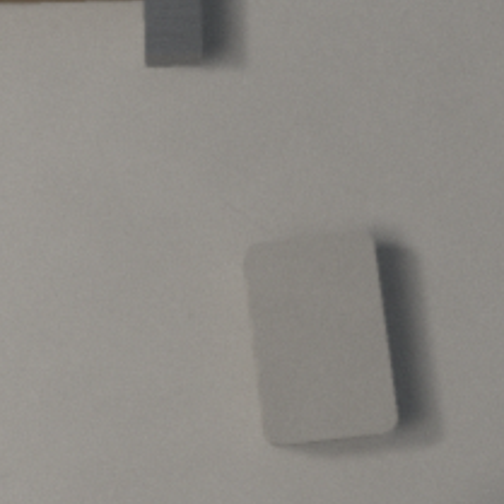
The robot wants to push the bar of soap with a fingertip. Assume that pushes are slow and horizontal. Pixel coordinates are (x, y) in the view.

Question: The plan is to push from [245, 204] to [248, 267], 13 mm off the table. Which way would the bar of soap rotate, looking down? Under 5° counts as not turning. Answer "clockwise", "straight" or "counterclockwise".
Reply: counterclockwise
